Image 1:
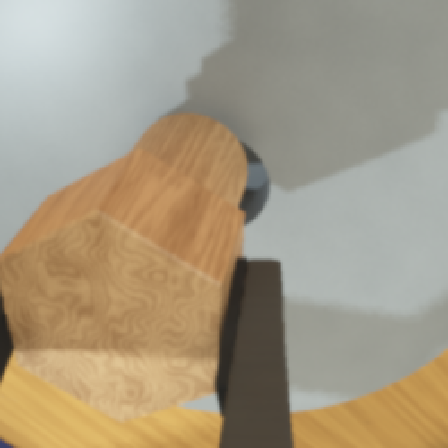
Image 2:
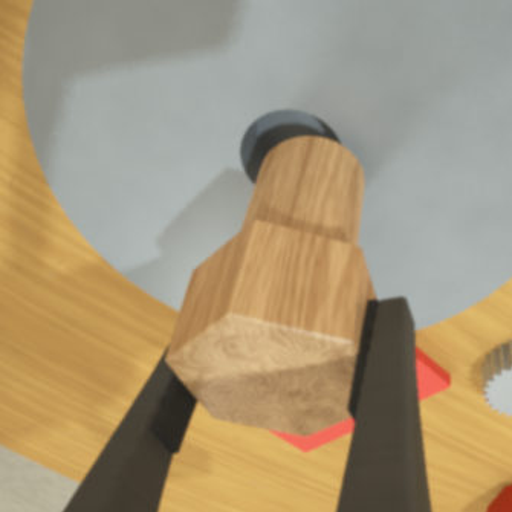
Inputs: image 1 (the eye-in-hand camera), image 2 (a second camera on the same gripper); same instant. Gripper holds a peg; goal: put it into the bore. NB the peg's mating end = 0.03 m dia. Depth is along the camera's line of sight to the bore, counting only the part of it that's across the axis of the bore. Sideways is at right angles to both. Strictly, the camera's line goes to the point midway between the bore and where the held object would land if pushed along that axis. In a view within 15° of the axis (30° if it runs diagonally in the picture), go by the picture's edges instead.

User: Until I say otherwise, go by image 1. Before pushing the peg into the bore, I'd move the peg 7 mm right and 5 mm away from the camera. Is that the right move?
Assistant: Not yet. Tilt the peg's rear end 3° right and 5° away from the camera, pivoting on its tip. Then make that move, and guide it straight in.
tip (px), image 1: (190, 168)
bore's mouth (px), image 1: (212, 184)
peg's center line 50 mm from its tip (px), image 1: (135, 273)
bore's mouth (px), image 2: (291, 157)
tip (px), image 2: (312, 180)
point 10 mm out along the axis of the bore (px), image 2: (283, 176)
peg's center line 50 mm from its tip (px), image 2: (284, 317)
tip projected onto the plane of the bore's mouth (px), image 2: (314, 174)
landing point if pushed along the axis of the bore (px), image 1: (192, 161)
